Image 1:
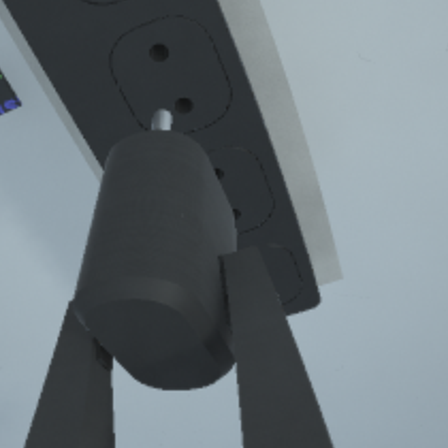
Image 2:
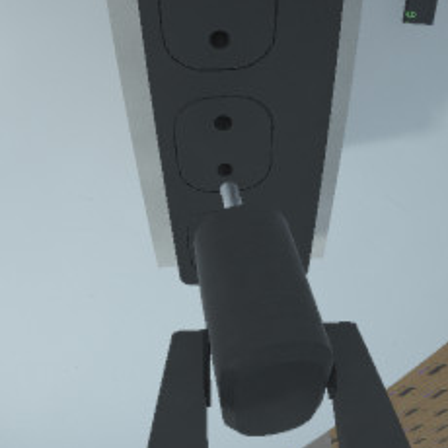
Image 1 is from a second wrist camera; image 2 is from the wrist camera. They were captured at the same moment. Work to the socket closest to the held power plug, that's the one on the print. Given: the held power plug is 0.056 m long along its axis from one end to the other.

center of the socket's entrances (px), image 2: (224, 147)

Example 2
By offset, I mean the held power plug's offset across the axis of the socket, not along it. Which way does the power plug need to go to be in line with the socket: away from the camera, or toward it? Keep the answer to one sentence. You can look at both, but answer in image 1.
It needs to go toward the camera.

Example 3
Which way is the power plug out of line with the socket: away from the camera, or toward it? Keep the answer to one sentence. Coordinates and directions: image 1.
It is out of line away from the camera.
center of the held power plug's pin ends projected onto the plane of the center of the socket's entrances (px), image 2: (223, 143)
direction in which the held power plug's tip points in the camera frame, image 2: [-0.18, -0.74, 0.65]

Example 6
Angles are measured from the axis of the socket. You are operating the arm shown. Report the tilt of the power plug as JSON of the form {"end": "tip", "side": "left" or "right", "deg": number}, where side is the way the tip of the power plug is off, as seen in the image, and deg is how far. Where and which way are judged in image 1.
{"end": "tip", "side": "right", "deg": 5}

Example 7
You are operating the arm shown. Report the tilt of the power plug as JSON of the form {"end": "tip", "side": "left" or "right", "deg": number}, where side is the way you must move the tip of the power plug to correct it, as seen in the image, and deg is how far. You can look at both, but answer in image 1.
{"end": "tip", "side": "left", "deg": 5}

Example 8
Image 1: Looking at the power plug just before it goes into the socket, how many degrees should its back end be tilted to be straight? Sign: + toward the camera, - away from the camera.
+5°

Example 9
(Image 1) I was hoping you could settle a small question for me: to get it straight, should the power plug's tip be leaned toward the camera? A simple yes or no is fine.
No
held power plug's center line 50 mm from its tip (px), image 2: (271, 376)
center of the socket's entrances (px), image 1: (171, 80)
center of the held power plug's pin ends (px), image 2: (229, 214)
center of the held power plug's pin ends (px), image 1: (177, 145)
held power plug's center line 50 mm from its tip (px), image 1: (160, 321)
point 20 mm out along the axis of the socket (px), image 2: (227, 189)
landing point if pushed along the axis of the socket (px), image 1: (174, 84)
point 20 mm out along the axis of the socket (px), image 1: (173, 114)
